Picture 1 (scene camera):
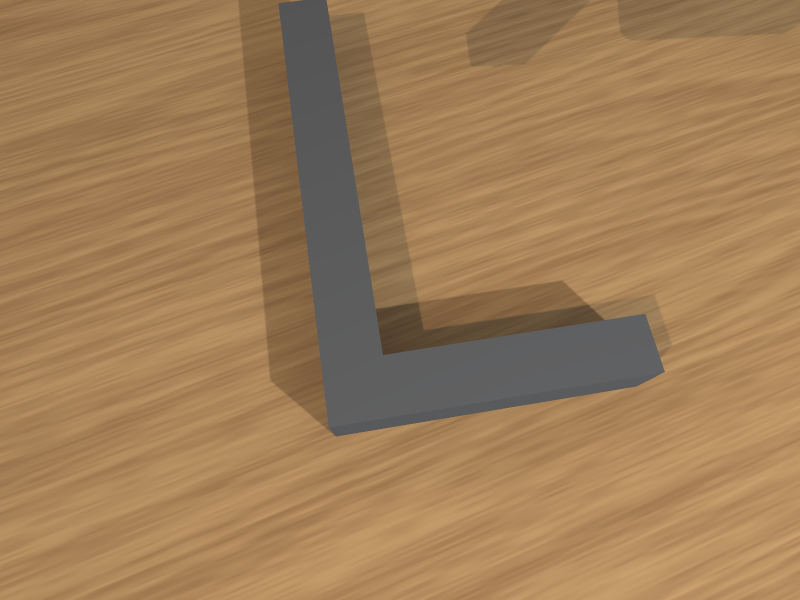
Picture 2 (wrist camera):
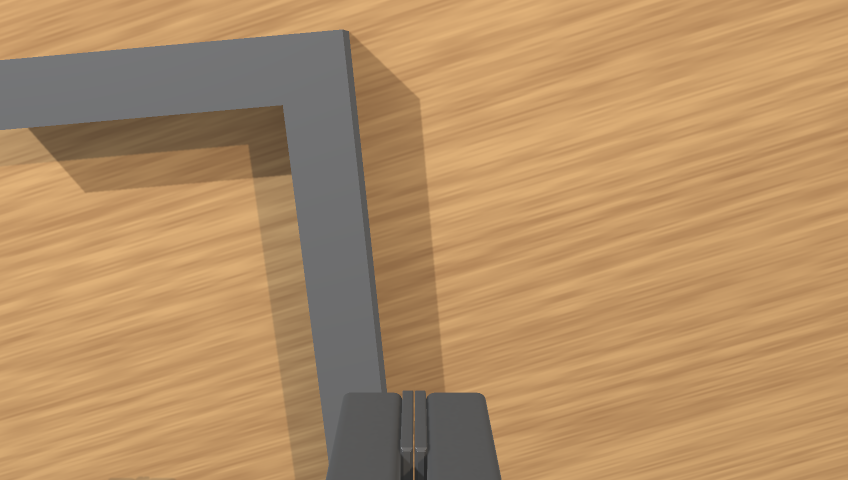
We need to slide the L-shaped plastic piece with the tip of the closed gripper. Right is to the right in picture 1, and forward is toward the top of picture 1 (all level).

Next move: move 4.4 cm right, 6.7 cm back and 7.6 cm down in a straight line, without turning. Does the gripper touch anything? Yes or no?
No
